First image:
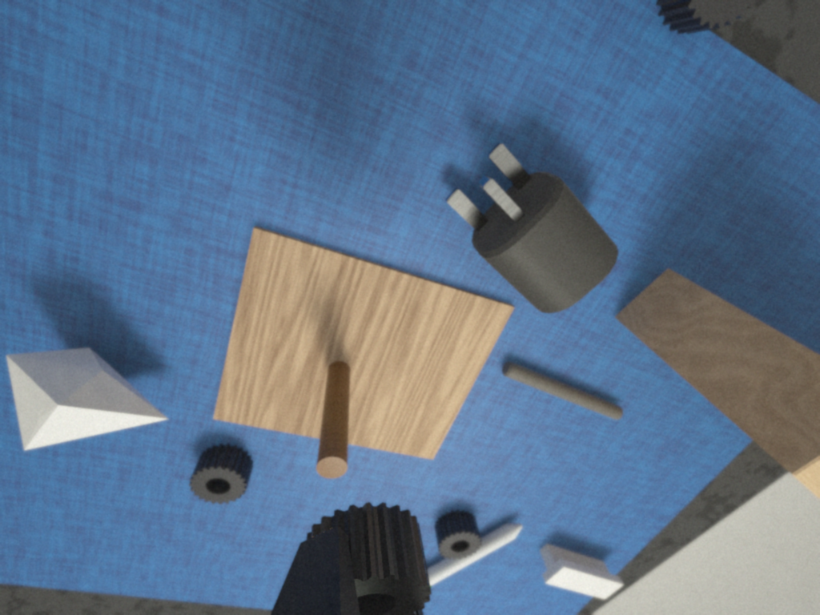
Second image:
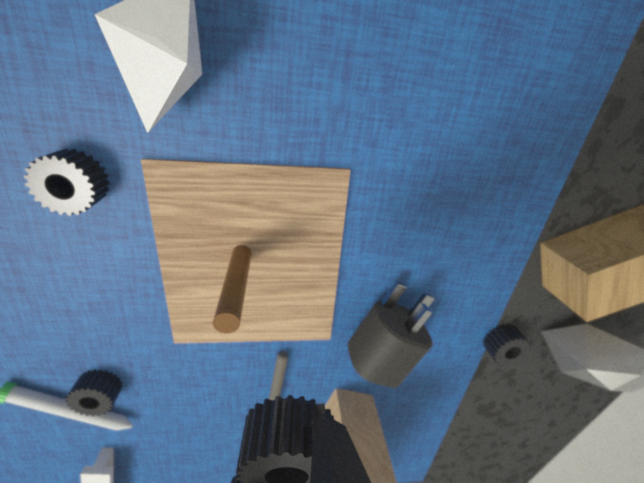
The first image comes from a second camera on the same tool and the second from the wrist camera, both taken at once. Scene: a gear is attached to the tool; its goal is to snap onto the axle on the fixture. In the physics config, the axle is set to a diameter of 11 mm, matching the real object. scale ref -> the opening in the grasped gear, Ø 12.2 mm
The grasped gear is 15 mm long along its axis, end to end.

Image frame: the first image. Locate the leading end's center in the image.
(363, 534)

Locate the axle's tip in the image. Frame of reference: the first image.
(331, 467)

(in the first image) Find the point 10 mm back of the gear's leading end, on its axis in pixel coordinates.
(366, 579)

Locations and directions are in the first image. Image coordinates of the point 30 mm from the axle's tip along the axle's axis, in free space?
(325, 551)

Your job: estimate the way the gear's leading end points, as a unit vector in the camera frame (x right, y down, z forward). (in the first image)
[-0.16, -0.55, 0.82]

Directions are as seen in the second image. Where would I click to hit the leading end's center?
(290, 420)

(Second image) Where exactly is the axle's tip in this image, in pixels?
(226, 323)

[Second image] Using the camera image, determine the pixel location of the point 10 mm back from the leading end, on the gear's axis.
(288, 455)

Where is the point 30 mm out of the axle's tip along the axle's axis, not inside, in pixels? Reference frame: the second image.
(212, 386)

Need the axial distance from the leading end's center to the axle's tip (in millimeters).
41

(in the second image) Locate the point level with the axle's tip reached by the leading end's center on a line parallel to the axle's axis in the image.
(288, 328)

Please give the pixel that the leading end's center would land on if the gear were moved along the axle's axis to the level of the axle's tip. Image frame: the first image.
(362, 417)

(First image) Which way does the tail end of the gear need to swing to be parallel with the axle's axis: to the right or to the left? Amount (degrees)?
4 degrees left

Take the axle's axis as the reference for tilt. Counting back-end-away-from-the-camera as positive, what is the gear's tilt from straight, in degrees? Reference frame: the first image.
6 degrees

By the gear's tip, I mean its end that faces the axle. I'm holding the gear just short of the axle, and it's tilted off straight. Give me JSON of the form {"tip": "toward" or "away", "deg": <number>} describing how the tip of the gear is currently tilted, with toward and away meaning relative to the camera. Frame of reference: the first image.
{"tip": "toward", "deg": 6}

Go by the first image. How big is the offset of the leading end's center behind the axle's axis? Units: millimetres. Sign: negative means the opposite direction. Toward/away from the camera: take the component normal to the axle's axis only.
-24

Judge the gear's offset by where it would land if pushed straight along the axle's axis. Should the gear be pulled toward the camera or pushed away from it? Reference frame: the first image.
pushed

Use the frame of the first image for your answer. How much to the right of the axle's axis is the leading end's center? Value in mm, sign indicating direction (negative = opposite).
10

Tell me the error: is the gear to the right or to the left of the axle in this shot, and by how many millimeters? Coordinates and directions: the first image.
To the right, 10 millimeters

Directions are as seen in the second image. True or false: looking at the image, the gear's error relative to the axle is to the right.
True

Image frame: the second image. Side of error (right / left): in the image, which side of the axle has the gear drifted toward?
Right

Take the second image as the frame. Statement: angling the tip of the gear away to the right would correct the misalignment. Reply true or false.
false

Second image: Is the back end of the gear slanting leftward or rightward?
It slants leftward.
